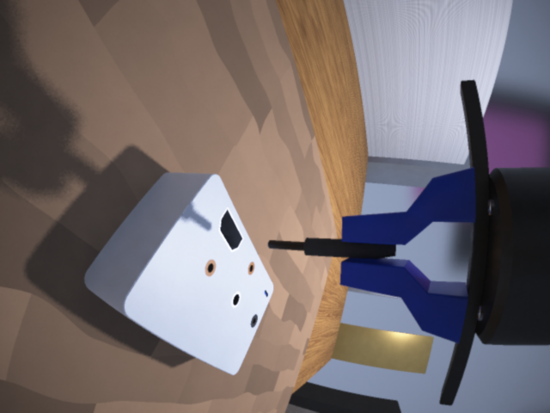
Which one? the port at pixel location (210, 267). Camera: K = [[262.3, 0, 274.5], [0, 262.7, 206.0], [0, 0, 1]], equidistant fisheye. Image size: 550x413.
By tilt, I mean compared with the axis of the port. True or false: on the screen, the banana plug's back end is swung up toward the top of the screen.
True
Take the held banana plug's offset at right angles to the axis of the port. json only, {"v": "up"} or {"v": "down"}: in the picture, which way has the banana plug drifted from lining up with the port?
{"v": "up"}
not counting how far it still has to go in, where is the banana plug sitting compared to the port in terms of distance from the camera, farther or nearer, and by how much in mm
farther, 10.3 mm
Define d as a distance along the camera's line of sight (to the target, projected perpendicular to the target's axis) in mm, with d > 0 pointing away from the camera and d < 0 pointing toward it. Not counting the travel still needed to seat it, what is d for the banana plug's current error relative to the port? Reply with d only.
10.3
